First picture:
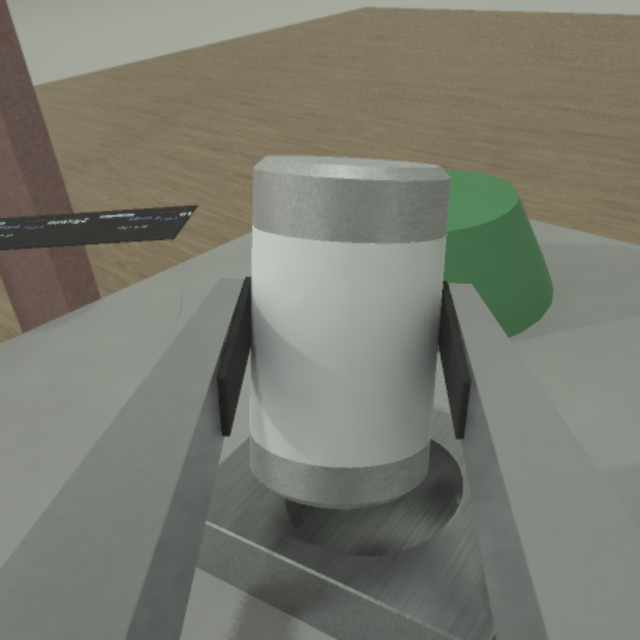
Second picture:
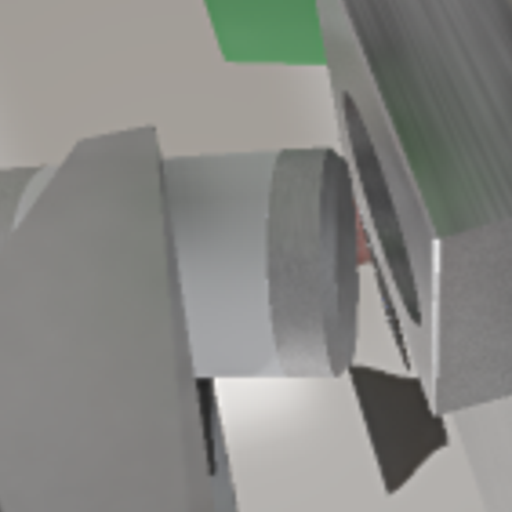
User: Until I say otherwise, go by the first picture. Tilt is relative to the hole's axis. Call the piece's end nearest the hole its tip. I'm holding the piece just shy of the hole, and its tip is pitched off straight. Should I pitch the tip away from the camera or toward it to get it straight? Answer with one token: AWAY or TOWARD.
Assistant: AWAY
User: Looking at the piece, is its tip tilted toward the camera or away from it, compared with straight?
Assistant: toward
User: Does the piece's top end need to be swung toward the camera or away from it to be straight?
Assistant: The top end needs to be swung toward the camera.
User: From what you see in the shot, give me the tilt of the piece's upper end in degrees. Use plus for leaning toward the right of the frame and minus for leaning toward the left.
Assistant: 10.1°
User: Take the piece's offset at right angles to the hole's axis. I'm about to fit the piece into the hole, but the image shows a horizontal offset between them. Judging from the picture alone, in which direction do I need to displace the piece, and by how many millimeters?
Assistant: Right, 6.6 mm.
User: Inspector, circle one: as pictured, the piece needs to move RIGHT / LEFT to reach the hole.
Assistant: Right
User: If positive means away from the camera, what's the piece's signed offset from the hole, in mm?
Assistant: -1.1 mm
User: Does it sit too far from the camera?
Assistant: No.
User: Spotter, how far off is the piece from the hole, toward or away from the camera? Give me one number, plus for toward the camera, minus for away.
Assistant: +1.1 mm
